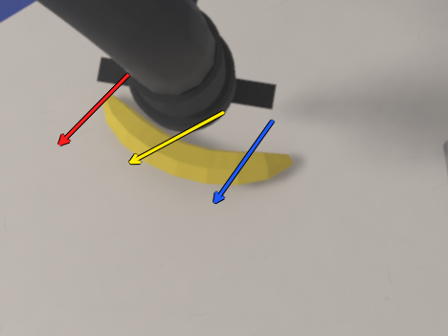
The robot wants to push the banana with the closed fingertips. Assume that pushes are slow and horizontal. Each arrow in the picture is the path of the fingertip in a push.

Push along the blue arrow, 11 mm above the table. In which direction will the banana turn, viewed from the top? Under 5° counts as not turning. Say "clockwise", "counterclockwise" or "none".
clockwise
